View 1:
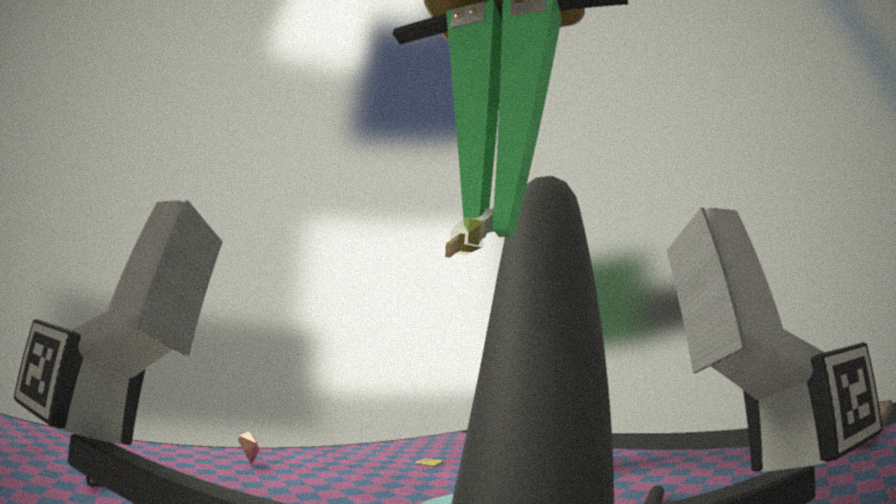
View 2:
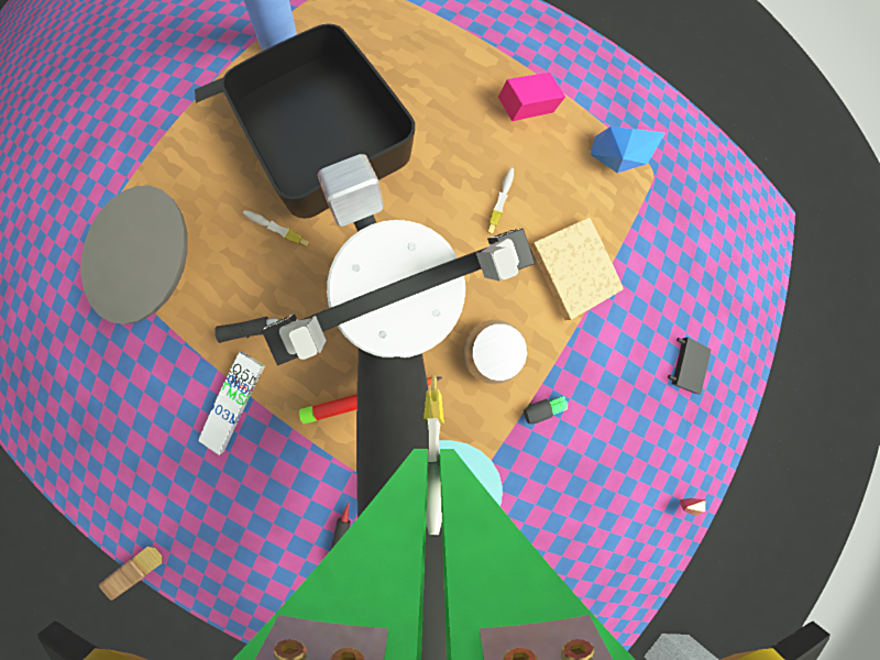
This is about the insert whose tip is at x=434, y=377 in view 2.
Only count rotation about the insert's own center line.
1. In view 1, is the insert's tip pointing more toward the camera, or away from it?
toward
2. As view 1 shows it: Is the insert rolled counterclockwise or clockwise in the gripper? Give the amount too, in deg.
clockwise, 12°
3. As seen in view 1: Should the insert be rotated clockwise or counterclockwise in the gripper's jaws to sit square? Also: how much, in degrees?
counterclockwise, 12°
